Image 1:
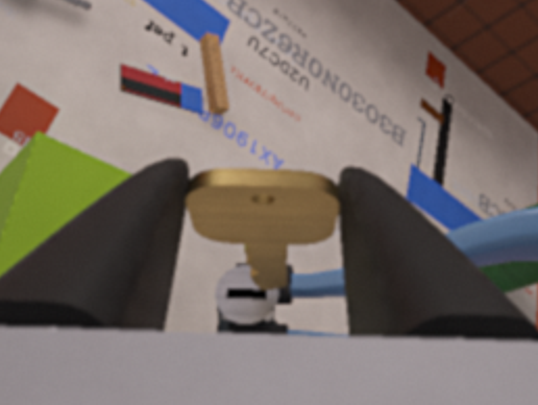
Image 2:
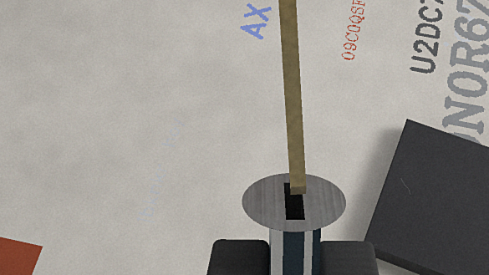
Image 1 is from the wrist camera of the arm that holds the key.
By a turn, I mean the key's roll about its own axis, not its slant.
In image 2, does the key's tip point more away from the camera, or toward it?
away
